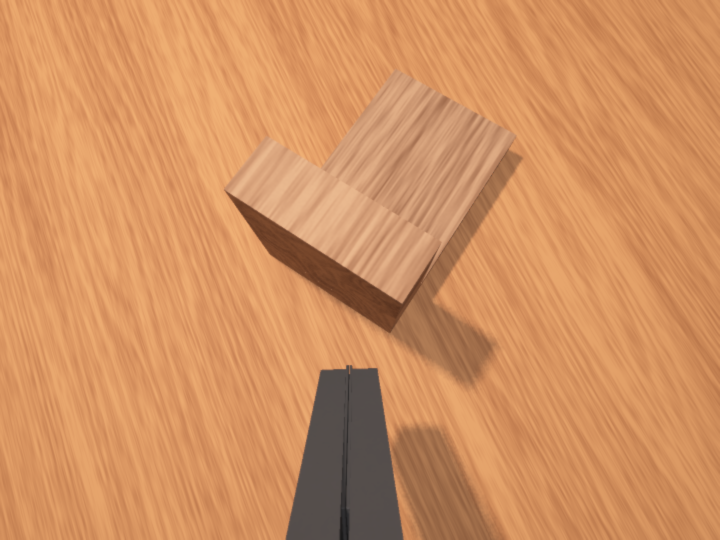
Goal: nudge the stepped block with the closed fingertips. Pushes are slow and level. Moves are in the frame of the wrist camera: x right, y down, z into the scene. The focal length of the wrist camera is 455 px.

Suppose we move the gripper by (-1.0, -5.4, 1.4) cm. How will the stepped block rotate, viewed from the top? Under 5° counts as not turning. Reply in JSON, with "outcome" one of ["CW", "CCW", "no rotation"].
{"outcome": "CW"}
